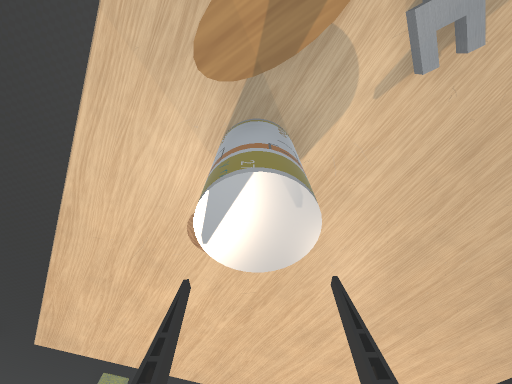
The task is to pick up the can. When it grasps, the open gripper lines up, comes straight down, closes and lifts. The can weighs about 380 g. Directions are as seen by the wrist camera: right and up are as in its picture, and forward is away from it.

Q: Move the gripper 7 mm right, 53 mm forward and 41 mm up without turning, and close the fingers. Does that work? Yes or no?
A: No
